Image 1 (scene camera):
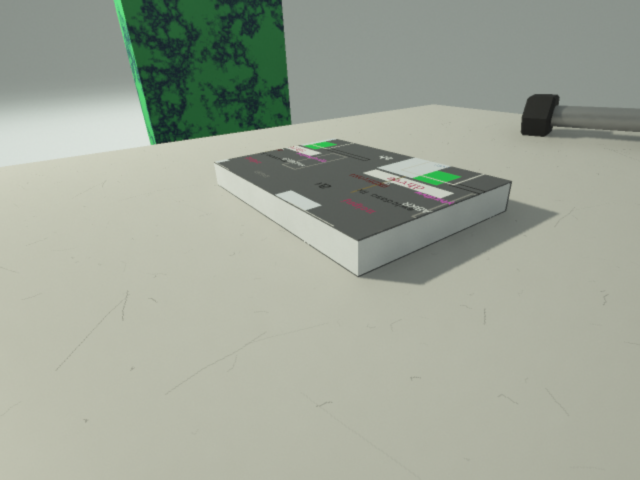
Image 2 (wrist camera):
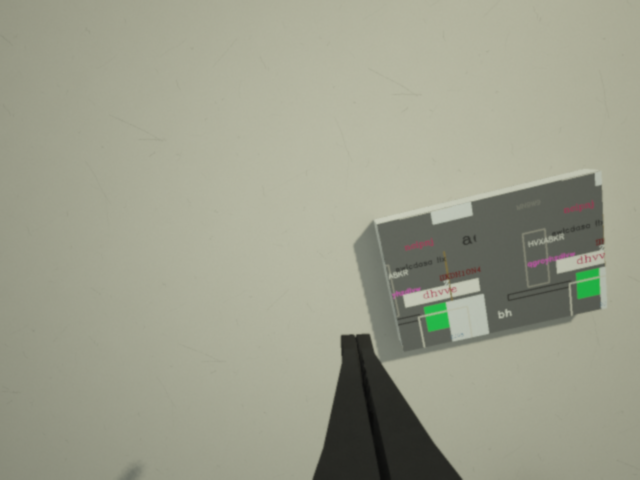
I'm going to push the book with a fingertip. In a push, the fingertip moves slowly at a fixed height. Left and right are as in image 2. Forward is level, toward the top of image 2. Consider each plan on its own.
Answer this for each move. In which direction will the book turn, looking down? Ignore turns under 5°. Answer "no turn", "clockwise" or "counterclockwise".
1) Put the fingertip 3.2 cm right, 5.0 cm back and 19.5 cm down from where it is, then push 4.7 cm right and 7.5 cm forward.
clockwise
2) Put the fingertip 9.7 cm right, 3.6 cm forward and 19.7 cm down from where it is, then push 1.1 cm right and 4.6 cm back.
counterclockwise
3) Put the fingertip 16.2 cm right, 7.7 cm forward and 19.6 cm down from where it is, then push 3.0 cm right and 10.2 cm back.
clockwise
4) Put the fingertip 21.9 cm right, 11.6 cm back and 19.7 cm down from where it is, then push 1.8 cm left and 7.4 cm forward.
counterclockwise
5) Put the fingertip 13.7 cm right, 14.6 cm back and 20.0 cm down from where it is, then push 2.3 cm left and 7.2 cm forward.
clockwise
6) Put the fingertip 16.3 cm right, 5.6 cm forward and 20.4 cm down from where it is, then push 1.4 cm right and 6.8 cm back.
clockwise
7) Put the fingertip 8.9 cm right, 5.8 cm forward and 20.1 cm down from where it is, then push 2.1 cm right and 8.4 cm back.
counterclockwise
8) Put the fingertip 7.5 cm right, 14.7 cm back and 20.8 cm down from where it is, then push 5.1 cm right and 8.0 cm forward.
clockwise
